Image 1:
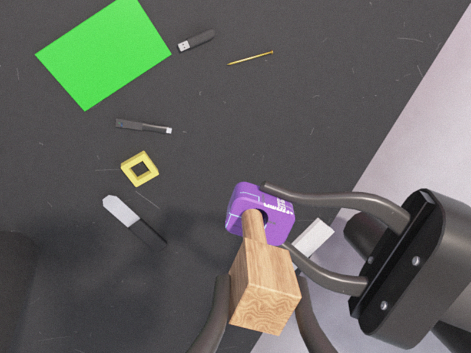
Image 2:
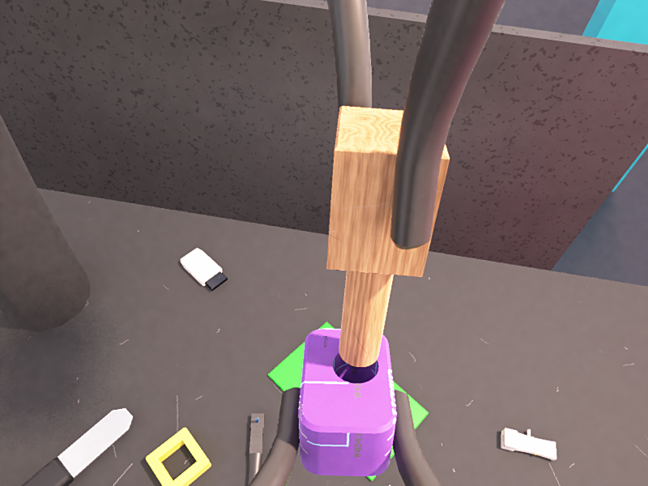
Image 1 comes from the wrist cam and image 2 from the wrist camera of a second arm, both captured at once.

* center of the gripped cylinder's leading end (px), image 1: (251, 217)
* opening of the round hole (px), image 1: (256, 218)
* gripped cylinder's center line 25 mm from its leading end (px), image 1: (255, 244)
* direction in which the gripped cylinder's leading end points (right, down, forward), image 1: [-0.04, -0.41, 0.91]
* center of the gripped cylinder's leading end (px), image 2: (358, 350)
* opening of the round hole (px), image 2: (355, 365)
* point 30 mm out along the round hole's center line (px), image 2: (360, 282)
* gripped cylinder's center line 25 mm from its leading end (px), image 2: (367, 287)
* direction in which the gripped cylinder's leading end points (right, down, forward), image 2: [-0.05, 0.79, 0.61]
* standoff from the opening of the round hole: 2 mm
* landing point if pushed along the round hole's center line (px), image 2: (358, 356)
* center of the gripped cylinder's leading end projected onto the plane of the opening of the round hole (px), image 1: (251, 215)
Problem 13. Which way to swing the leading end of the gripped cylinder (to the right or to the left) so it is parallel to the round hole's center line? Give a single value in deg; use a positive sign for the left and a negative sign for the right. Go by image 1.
-5
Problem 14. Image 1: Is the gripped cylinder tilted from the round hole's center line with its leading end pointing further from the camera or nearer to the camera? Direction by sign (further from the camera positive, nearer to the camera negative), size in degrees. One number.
1
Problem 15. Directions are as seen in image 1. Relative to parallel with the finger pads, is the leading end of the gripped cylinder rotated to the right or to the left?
left
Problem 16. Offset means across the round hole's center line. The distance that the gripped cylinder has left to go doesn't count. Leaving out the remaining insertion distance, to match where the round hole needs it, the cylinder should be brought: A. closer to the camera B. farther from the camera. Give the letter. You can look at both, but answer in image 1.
B
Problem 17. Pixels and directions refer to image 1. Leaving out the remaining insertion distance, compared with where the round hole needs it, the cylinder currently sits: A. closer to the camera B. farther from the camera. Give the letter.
A
